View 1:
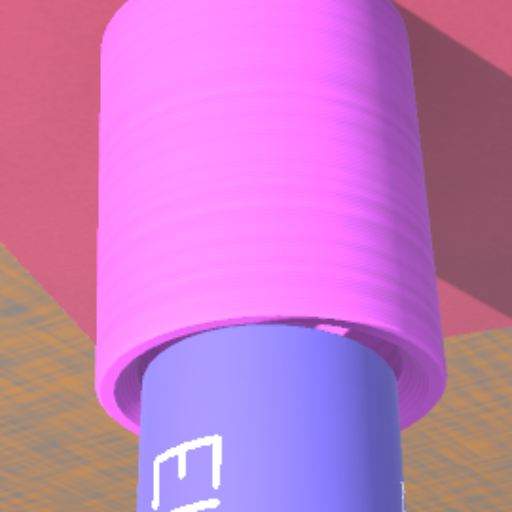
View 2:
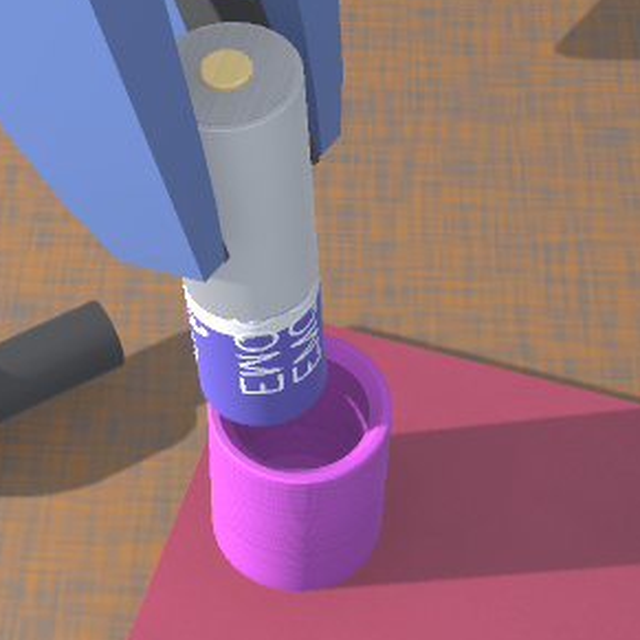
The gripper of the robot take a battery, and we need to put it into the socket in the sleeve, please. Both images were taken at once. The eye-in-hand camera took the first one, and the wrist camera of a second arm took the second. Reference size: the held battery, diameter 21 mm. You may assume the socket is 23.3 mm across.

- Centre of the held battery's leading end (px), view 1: (268, 385)
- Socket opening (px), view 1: (270, 392)
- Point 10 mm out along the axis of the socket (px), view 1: (275, 504)
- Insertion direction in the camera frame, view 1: [0.01, -0.80, 0.60]
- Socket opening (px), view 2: (300, 403)
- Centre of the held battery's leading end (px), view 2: (263, 374)
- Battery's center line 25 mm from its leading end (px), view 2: (251, 280)
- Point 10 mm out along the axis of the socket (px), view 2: (301, 368)
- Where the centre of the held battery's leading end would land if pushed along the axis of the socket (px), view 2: (263, 383)
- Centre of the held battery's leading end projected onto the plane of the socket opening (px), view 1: (267, 356)
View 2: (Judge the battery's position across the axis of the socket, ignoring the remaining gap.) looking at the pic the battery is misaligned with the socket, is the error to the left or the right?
to the left
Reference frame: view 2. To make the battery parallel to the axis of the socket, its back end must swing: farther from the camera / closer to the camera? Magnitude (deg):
1° closer
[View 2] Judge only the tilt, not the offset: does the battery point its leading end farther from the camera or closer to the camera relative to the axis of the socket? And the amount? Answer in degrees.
1° closer
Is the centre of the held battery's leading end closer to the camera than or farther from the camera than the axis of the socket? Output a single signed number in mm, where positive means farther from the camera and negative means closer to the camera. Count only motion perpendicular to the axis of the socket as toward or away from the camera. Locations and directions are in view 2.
3.9
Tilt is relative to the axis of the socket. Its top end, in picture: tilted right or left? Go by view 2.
left
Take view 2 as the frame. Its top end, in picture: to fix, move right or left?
right
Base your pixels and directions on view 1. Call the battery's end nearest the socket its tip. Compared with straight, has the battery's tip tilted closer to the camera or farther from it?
Farther from the camera.
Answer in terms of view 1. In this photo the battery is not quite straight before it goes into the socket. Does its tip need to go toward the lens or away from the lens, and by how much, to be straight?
Toward the lens, 4°
